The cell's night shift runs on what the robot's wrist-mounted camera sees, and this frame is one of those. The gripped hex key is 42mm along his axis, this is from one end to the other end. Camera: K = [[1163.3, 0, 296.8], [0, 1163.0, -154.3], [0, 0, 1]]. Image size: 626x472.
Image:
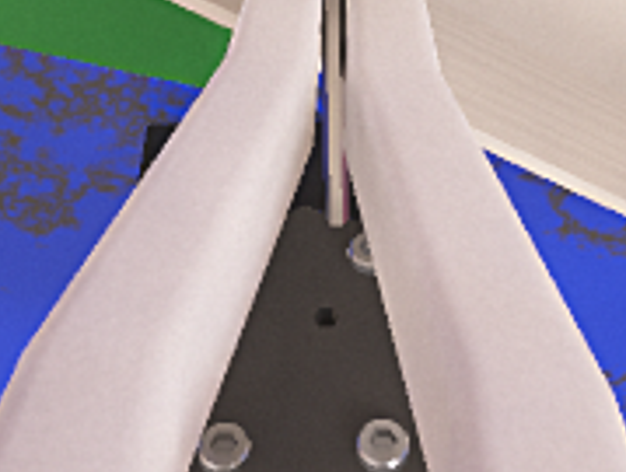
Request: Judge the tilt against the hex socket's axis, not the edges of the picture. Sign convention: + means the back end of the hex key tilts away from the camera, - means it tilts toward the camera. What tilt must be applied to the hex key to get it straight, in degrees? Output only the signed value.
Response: -5
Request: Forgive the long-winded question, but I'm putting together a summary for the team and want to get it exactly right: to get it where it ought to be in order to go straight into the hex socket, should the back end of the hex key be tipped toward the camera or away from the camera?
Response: Toward
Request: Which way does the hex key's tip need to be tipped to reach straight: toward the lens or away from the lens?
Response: Away from the lens, by 5°.
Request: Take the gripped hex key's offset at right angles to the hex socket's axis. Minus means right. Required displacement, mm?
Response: 2 mm
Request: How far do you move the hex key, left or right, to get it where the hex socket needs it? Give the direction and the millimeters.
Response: 2 mm left
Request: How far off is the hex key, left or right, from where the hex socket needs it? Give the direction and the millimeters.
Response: 2 mm right
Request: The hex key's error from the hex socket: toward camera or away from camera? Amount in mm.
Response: Toward camera, 2 mm.
